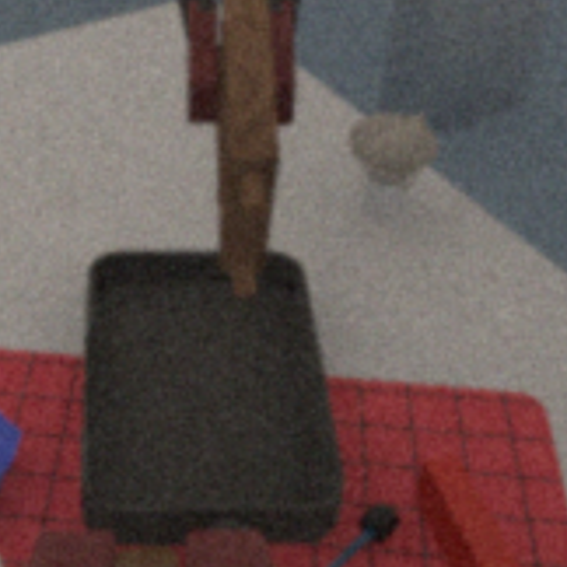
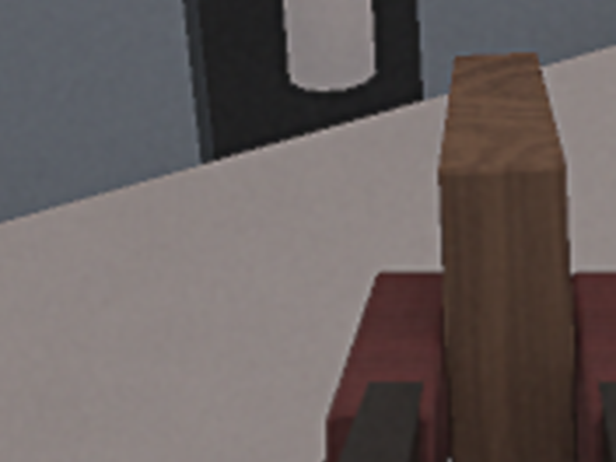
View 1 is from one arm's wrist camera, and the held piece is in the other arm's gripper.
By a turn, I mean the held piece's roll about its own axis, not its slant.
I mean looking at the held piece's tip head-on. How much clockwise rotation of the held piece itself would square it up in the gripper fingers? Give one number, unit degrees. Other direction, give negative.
-2
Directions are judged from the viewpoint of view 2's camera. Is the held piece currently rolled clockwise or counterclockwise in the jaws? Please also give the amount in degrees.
counterclockwise, 2°
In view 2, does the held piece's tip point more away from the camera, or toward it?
away
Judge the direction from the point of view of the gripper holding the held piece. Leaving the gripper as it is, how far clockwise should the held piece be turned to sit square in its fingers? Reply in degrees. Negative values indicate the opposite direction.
2
